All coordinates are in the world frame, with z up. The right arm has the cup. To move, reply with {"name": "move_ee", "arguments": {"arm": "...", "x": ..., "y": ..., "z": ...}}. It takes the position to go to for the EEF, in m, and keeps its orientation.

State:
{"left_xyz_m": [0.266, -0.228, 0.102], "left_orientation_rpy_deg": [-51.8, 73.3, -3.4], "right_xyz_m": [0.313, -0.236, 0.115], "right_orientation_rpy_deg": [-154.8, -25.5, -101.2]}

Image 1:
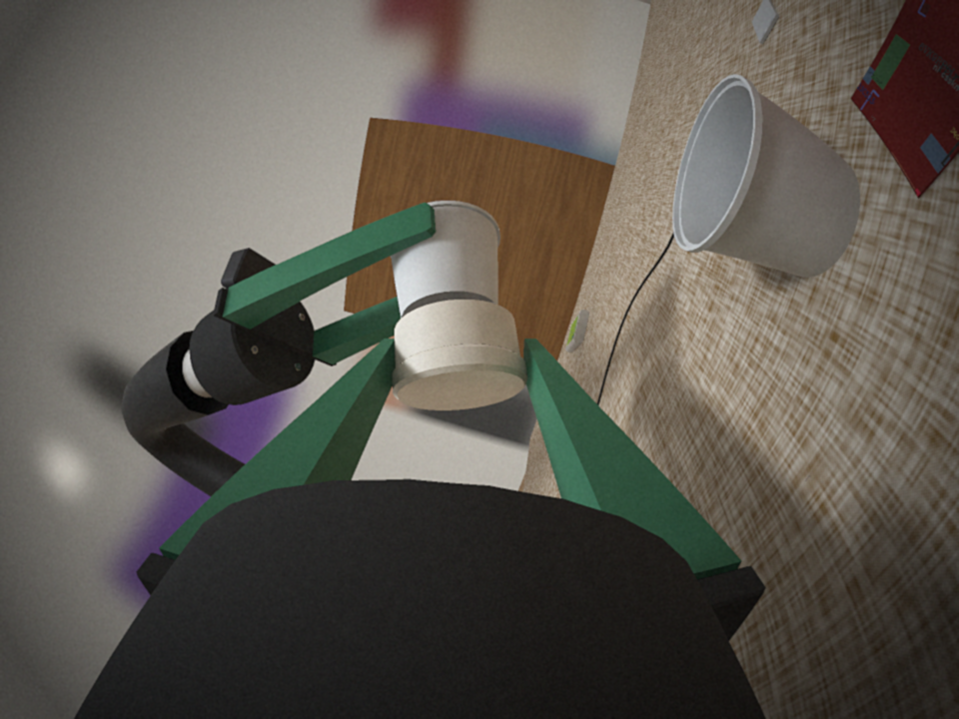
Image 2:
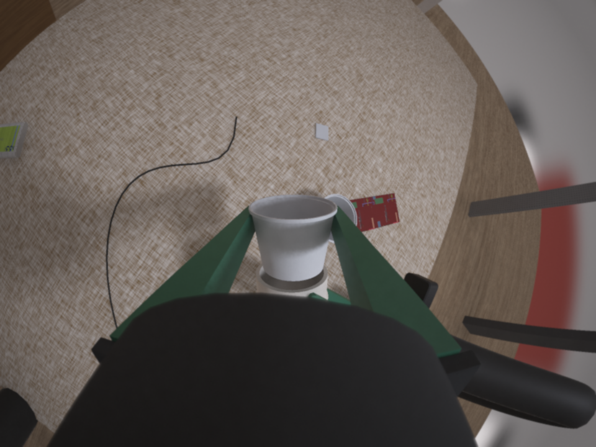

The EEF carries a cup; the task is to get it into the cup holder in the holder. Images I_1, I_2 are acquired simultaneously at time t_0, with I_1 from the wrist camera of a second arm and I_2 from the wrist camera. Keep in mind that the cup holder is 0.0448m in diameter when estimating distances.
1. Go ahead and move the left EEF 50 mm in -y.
{"name": "move_ee", "arguments": {"arm": "left", "x": 0.266, "y": -0.278, "z": 0.102}}
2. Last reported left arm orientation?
[-51.8, 73.3, -3.4]
